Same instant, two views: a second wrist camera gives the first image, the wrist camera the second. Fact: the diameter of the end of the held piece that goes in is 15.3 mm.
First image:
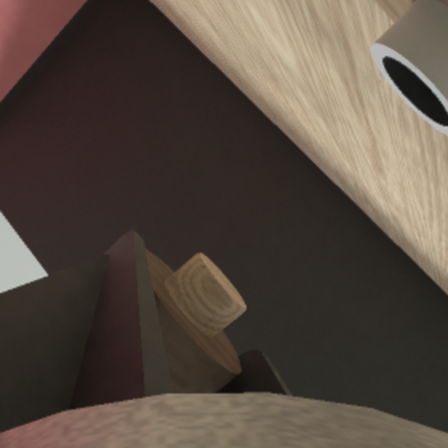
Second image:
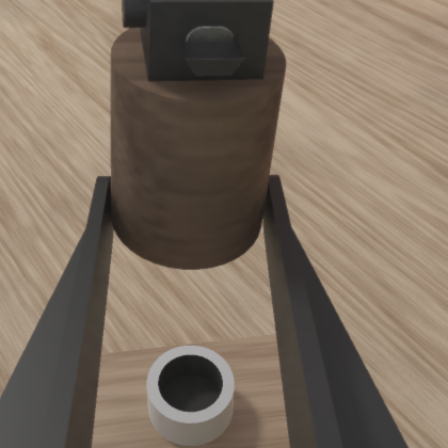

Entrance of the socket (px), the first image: (416, 92)
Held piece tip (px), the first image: (223, 280)
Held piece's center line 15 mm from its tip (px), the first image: (168, 326)
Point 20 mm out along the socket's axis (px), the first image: (332, 171)
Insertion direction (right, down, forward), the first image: [0.70, -0.67, -0.25]
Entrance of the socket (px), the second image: (190, 382)
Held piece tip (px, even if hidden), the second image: (184, 243)
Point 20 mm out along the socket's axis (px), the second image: (190, 333)
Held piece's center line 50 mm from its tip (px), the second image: (198, 54)
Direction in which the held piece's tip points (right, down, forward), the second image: [-0.05, 0.84, 0.54]
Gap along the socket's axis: 4.97 cm
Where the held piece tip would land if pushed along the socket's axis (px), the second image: (186, 377)
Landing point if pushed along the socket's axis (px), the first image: (417, 96)
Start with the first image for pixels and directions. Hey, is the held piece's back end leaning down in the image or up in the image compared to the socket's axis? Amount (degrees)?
Up, 3.7 deg
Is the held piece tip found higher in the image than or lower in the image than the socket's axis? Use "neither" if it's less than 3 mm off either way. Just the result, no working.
neither
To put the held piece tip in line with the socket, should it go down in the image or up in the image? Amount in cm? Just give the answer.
Up, 0.07 cm
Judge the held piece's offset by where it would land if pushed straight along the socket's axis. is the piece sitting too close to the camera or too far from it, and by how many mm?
too far from the camera, 1.8 mm
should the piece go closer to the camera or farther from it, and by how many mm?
closer to the camera, 1.8 mm
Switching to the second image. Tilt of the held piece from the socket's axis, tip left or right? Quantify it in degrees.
Left, 3.8 deg
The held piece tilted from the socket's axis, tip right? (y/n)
No
